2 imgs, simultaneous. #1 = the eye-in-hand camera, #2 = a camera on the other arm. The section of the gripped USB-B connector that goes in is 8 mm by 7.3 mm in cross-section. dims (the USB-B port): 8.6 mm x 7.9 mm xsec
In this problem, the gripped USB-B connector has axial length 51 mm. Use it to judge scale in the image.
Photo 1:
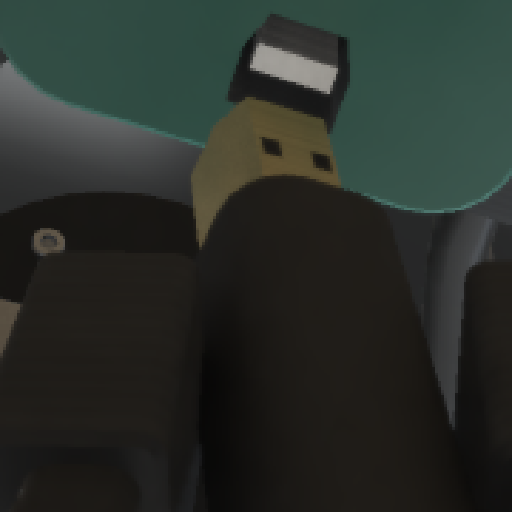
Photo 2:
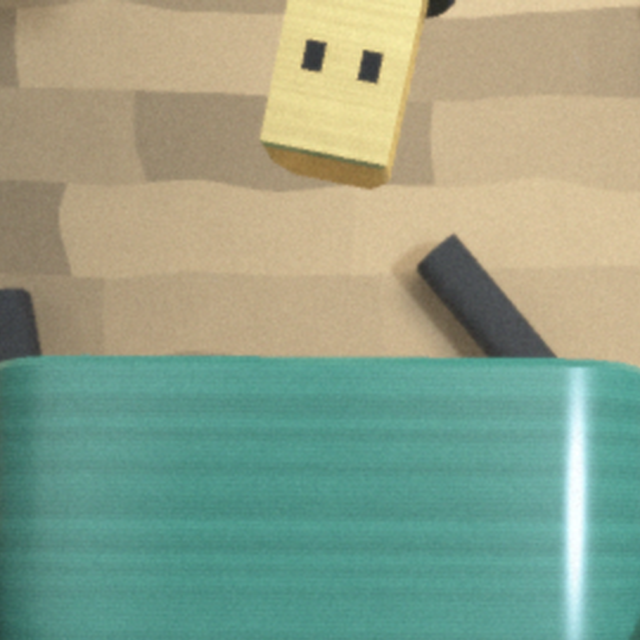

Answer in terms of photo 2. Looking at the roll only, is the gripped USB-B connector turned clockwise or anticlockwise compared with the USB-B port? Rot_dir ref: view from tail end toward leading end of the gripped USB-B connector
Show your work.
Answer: Across its leading end, its midline runs from (267, 158) to (388, 182)
Matched to the USB-B port, that would run from (267, 157) to (388, 184)
So it's rolled about 5° clockwise
Final answer: clockwise

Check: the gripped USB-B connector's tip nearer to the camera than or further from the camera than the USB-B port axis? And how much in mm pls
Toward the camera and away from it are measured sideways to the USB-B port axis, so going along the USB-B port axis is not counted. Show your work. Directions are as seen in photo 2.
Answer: Photo 2: leading end at (327, 170), USB-B port at (347, 375)
Photo 1: leading end at (264, 149), USB-B port at (293, 72)
Let g be the gap along the axis, d the offset away from photo 2's camera, and s the offset to the right in photo 2
s ≈ -1.4 mm
In photo 2 it looks 13.0 mm out along the axis: 0.99 g - 0.14 d = 13.0
In photo 1 it looks 5.3 mm out along the axis: 0.37 g - 0.9 d + 0.22 s = 5.3
Solving: g = 13.0 mm, d = -0.9 mm
Final answer: nearer, 0.9 mm

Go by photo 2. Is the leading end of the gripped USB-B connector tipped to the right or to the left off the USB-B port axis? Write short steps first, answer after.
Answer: Leading end at (327, 170)
10 mm back along its center line: (361, 10)
If it were straight, that would be at (328, 13)
The difference has a component of 32.4 px to the right
At about 15.67 px/mm, that's 32.4 / 15.67 = 2.1 mm
Its tail end leans asin(2.1 / 10) = 12° that way, so its leading end points to the left
Final answer: left

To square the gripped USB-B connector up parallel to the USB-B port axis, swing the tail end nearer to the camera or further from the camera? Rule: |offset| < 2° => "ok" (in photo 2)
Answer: further
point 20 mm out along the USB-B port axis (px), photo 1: (283, 190)
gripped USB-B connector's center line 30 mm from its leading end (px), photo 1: (330, 477)
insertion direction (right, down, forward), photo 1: [0.00, -0.51, 0.86]
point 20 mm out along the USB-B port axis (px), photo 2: (349, 66)
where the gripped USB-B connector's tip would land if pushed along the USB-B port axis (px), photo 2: (326, 373)
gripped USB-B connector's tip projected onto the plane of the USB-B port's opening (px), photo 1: (273, 76)
